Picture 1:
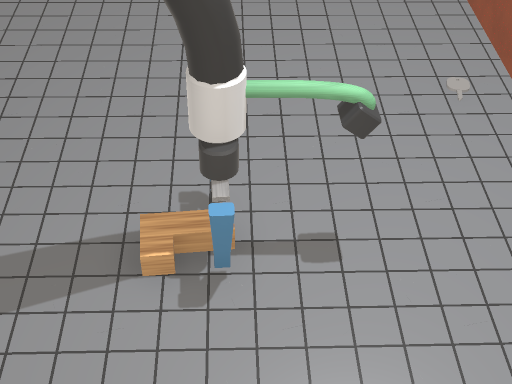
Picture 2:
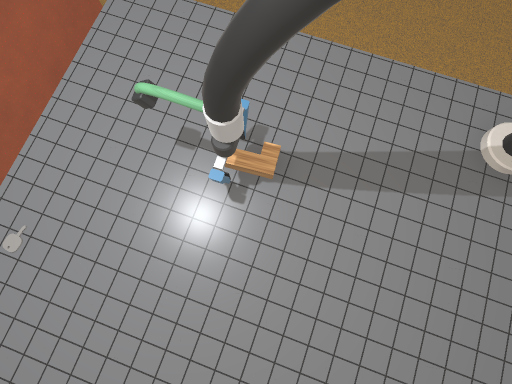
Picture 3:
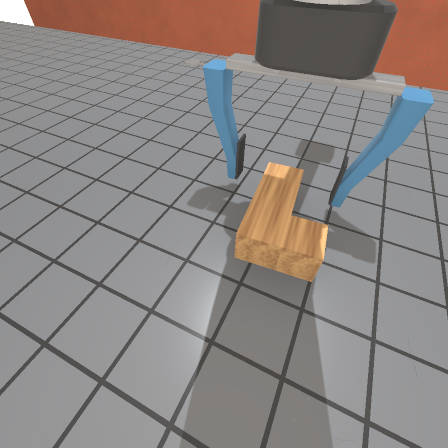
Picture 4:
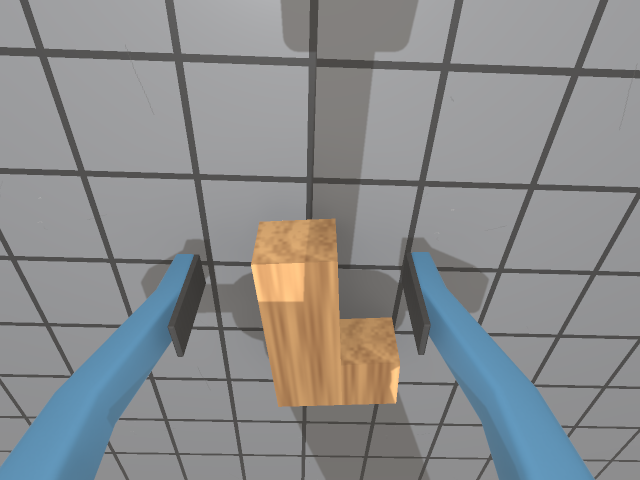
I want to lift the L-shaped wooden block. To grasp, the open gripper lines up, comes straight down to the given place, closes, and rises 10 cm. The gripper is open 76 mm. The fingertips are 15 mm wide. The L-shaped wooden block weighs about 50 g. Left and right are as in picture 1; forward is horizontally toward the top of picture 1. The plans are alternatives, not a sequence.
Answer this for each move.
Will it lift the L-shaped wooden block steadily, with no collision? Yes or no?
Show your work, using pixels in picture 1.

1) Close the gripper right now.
Open fingertips: (218, 202) and (222, 260)
Their height above the table: 14 mm
Way in: clear.
The fingers overlap it by 12 mm from their tips.
Width at the pads: 28 mm
Once gripped, the pads press on it head-on.
Weight: about 50 g
Center of mass: (181, 236), 38 mm horizontally from the middle of where it's gripped
The pads can hold that.
Answer: Yes

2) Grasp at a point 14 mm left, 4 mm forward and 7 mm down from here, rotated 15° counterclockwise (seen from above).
Open fingertips: (194, 206) and (217, 260)
Their height above the table: 6 mm
Way in: clear.
The fingers overlap it by 19 mm from their tips.
Width at the pads: 32 mm
Once gripped, the pads press on it about 10° from head-on.
Weight: about 50 g
Center of mass: (181, 236), 25 mm horizontally from the middle of where it's gripped
The pads can hold that.
Answer: Yes

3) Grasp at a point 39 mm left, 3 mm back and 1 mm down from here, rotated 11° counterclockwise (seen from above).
Open fingertips: (170, 205) and (186, 261)
Their height above the table: 12 mm
Way in: clear.
The fingers overlap it by 13 mm from their tips.
Width at the pads: 31 mm
Once gripped, the pads press on it about 10° from head-on.
Weight: about 50 g
Center of mass: (181, 236), 5 mm horizontally from the middle of where it's gripped
The pads can hold that.
Answer: Yes

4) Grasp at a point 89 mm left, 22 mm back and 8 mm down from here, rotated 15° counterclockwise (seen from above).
Open fingertips: (115, 224) and (131, 281)
Their height above the table: 6 mm
Way in: clear.
Between the pads: nothing. They close 4 mm to the side of it.
Answer: No

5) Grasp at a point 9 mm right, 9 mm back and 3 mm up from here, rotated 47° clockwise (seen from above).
Open fingertips: (200, 256) and (257, 213)
Their height above the table: 17 mm
Way in: clear.
The fingers overlap it by 9 mm from their tips.
They meet a corner or a slope.
That's too steep for friction to hold.
Answer: No

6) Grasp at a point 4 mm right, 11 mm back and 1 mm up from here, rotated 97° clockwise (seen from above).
Open fingertips: (182, 236) and (264, 239)
Their height above the table: 15 mm
Way in: a finger hits the L-shaped wooden block at (179, 233).
Answer: No
